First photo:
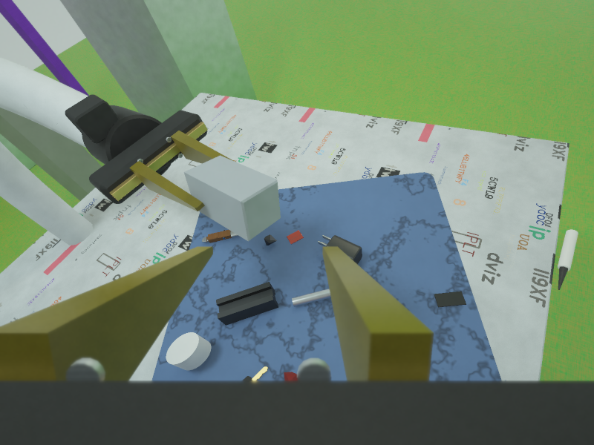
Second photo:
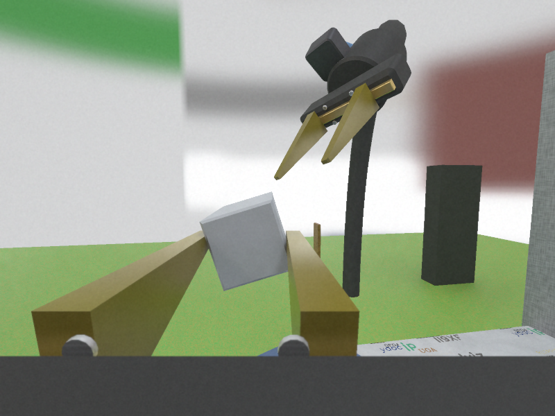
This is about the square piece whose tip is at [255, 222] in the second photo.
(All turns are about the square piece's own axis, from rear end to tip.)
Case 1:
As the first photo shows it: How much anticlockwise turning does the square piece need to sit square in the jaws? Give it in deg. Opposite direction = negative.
17
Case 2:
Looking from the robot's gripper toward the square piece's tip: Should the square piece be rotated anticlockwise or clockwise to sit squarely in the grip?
clockwise
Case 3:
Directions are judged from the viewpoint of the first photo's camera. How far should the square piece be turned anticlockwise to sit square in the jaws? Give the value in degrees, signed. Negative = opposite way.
17
